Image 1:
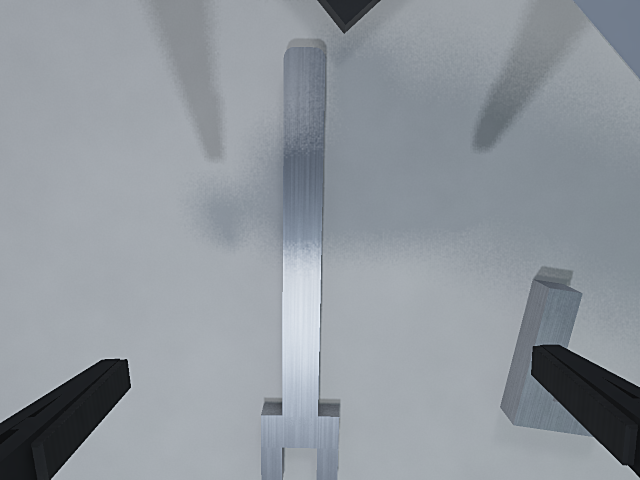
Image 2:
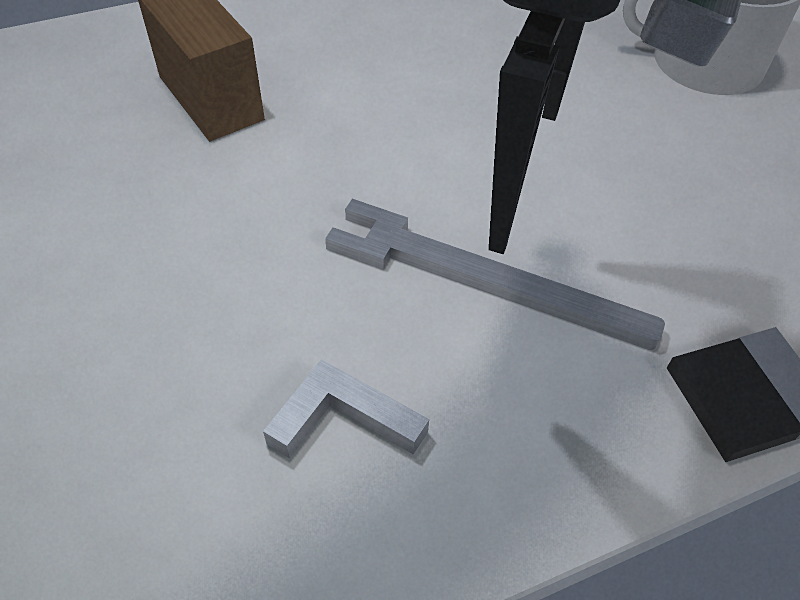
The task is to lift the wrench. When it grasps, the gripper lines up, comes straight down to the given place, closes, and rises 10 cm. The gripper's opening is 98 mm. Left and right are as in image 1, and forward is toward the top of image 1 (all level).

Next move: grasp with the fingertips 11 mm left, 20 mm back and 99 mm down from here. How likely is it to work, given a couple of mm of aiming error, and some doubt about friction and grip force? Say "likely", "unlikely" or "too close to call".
likely
